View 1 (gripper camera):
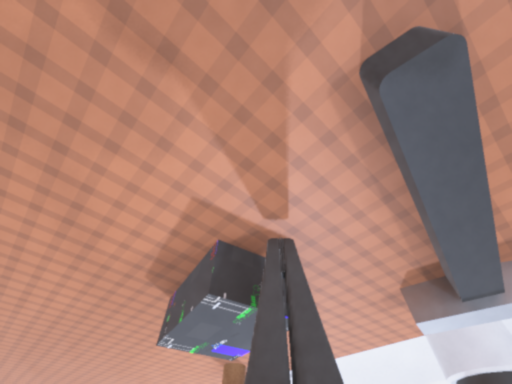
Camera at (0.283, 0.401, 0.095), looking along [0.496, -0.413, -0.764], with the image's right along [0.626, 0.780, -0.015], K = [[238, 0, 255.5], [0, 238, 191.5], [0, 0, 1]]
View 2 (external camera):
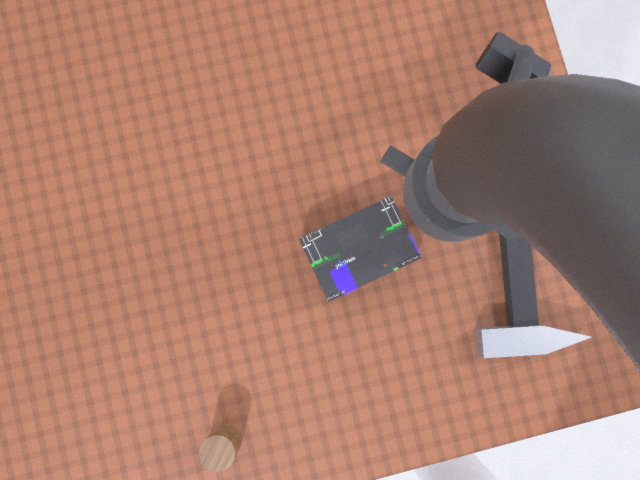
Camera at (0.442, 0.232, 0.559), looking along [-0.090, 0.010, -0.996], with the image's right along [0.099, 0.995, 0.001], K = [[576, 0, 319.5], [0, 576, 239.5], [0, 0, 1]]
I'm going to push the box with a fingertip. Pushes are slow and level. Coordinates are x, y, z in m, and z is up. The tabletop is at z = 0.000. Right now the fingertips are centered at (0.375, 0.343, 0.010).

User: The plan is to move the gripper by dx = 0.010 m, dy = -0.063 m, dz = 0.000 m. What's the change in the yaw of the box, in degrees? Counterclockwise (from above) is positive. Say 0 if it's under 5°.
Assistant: 25
